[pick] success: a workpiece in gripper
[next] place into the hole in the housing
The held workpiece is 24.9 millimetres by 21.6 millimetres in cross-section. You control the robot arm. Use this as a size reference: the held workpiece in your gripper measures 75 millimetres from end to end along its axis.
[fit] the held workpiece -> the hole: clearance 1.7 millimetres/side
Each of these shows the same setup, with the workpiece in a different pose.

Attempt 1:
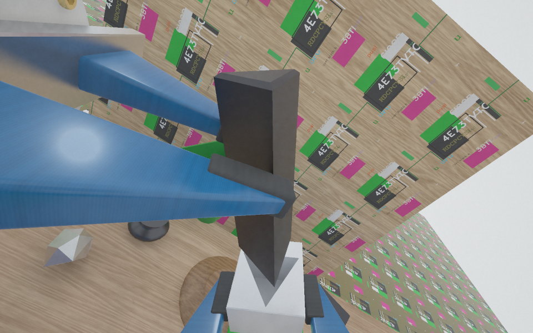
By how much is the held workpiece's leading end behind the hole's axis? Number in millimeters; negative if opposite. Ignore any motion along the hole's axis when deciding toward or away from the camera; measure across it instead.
-6

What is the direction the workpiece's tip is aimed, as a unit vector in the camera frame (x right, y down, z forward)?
[0.02, 0.85, 0.53]

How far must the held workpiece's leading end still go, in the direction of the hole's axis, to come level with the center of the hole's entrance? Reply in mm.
19 mm

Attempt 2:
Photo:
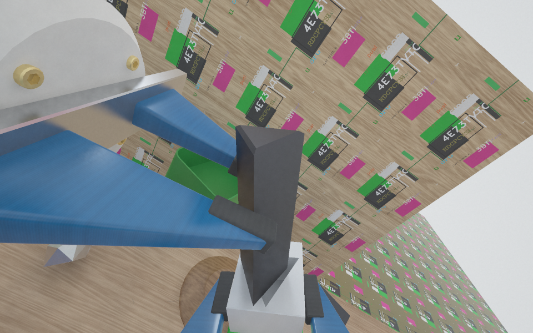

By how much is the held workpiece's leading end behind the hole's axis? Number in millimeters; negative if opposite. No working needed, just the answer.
-4

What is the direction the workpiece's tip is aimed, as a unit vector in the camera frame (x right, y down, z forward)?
[-0.04, 0.87, 0.49]

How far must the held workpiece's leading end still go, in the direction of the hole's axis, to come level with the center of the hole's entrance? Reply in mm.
1 mm

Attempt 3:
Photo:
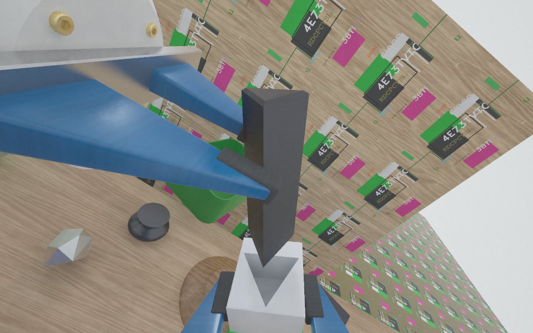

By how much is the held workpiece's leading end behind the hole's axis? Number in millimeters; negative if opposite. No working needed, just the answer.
7

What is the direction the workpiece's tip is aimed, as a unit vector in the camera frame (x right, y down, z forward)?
[-0.01, 0.86, 0.52]

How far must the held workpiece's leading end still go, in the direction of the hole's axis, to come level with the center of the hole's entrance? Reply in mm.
11 mm

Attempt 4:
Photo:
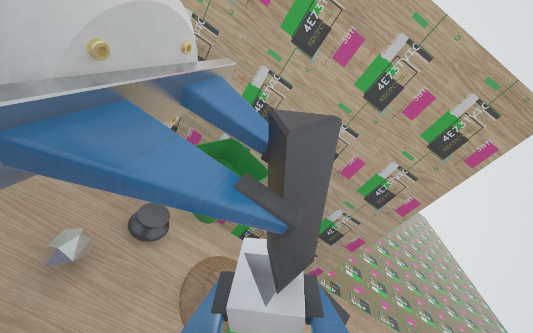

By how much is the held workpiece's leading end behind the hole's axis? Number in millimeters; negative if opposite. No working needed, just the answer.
-2

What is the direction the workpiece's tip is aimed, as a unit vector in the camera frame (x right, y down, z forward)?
[-0.01, 0.86, 0.52]

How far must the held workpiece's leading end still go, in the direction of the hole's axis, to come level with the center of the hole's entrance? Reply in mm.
6 mm

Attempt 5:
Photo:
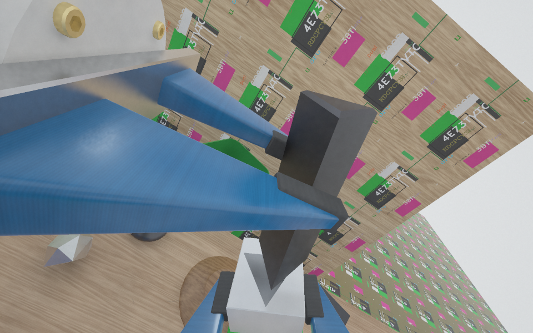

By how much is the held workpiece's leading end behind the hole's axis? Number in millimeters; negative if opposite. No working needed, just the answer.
-4

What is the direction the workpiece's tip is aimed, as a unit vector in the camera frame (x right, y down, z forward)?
[-0.21, 0.84, 0.50]

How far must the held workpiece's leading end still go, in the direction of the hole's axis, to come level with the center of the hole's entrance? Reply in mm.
13 mm

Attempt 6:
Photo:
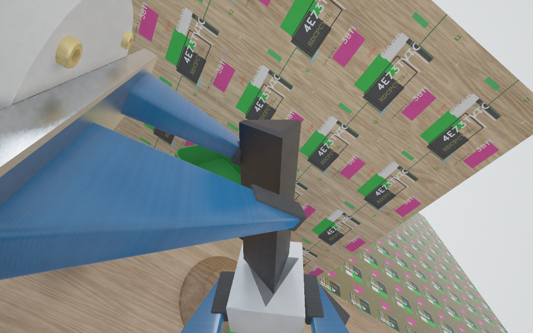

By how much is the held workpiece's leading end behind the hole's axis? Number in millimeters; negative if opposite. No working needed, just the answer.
0

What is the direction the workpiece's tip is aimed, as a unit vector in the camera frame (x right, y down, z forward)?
[-0.03, 0.90, 0.43]

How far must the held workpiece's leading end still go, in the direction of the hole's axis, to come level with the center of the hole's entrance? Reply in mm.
1 mm
